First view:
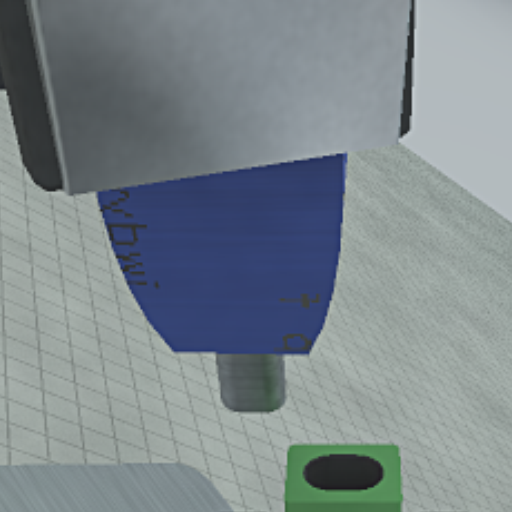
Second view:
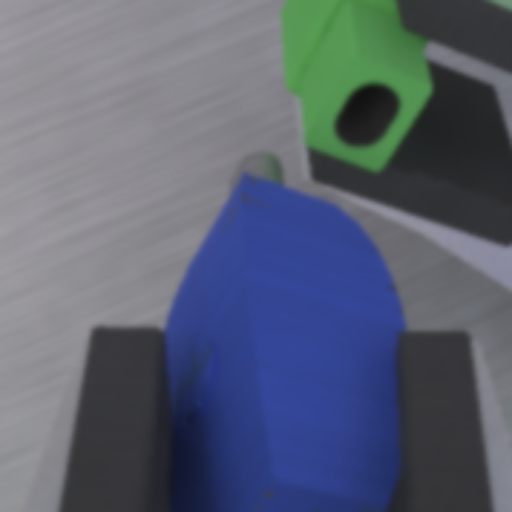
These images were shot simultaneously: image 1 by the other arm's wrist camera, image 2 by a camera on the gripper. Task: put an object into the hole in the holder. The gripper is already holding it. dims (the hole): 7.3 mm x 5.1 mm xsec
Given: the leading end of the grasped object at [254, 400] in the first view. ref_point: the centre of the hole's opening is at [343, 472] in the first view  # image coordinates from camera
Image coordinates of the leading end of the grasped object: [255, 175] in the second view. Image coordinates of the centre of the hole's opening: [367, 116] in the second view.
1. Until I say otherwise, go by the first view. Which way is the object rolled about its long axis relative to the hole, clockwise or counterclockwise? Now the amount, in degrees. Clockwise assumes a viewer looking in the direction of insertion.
1.7° clockwise
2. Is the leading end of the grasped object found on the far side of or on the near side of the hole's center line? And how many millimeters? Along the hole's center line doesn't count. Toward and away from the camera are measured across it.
8.4 mm to the far side
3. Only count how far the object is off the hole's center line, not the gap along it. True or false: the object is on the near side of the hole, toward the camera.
False
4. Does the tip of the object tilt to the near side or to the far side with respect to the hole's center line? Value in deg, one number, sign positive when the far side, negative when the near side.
3.1
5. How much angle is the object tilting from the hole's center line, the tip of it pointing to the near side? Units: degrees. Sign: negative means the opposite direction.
-3.1
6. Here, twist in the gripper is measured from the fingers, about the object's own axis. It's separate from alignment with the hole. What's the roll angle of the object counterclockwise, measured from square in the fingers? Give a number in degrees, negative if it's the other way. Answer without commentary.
-26.7
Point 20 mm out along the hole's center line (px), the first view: [342, 274]
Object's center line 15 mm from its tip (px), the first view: [240, 260]
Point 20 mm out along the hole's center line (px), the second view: [386, 255]
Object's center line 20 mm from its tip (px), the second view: [270, 324]
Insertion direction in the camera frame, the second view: [-0.06, -0.74, 0.67]
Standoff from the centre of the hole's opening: 2.8 mm
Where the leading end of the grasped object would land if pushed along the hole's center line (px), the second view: [254, 157]
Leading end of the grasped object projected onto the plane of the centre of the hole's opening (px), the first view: [256, 423]
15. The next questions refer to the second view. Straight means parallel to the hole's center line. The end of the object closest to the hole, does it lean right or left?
It leans left.
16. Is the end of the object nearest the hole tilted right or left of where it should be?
left
